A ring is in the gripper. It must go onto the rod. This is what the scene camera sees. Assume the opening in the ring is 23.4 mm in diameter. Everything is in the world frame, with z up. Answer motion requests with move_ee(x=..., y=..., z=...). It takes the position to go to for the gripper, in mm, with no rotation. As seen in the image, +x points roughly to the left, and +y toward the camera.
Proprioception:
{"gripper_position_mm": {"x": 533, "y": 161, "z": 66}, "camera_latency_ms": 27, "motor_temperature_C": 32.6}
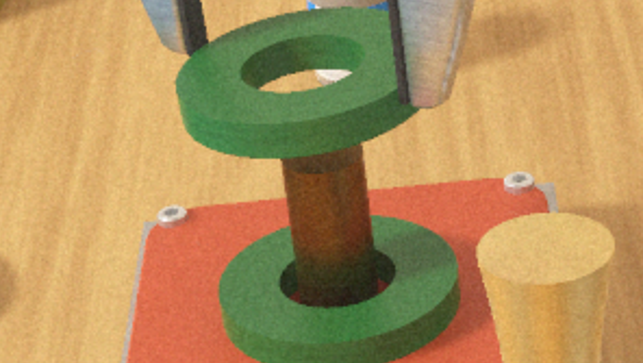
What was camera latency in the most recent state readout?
27 ms

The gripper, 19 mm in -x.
move_ee(x=514, y=161, z=66)

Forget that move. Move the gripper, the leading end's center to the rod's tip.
move_ee(x=532, y=160, z=54)
